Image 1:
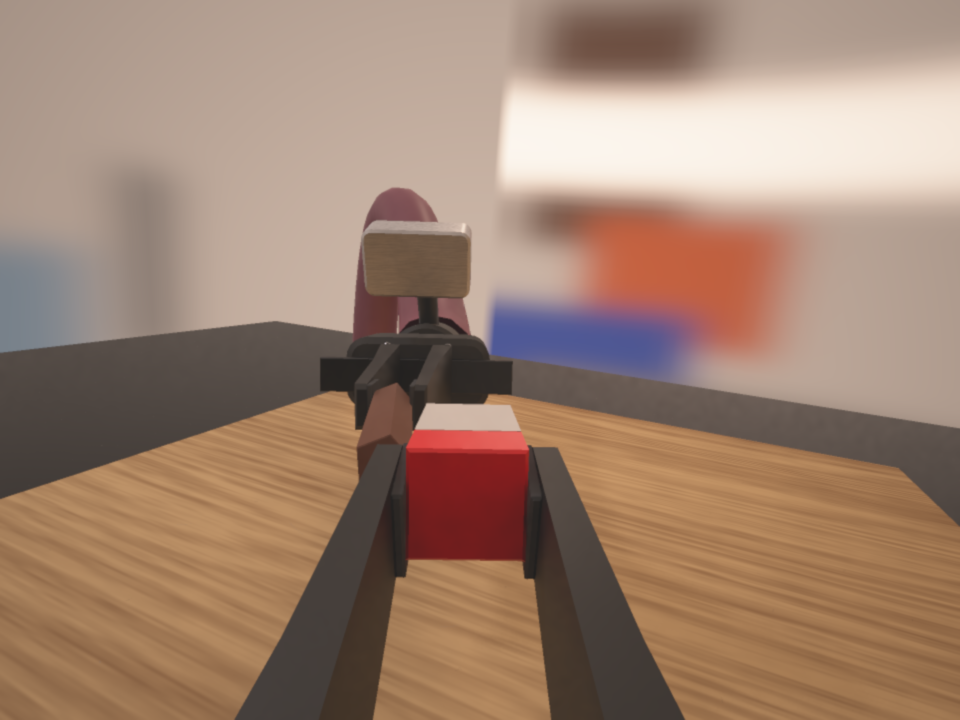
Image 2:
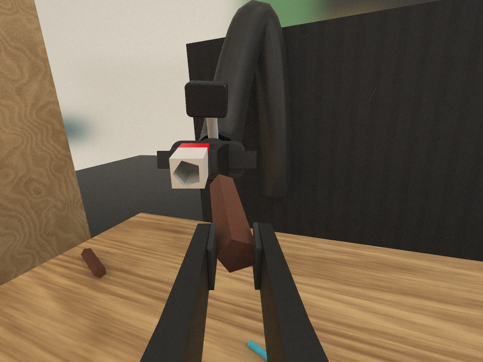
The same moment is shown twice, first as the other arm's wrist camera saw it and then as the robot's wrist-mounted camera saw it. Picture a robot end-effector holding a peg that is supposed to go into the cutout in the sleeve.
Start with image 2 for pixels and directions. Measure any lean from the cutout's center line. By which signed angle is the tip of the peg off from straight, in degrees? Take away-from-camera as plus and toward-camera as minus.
+4°
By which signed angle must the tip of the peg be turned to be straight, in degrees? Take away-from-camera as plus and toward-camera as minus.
-4°
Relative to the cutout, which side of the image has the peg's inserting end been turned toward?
Left
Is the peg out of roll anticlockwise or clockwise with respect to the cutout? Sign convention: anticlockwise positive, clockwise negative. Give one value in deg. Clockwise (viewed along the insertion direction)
-3
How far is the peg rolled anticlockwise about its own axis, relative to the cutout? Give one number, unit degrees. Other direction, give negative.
-3
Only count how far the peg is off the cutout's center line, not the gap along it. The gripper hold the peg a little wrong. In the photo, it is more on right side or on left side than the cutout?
Right side
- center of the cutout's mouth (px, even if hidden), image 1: (467, 443)
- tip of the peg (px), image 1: (382, 463)
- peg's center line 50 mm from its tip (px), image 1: (389, 415)
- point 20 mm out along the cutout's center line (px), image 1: (468, 425)
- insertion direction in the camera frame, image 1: [0.01, 0.11, -0.99]
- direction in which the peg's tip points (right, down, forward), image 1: [0.13, 0.15, -0.98]
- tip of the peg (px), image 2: (222, 184)
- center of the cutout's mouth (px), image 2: (187, 173)
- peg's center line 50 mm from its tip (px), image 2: (230, 224)
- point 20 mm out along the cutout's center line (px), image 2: (180, 186)
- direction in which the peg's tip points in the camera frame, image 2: [-0.14, -0.35, 0.93]
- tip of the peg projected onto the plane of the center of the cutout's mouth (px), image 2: (222, 183)
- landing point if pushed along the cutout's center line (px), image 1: (380, 466)
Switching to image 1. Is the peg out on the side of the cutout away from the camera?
Yes
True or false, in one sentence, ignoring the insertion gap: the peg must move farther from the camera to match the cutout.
False, it must not move farther from the camera.
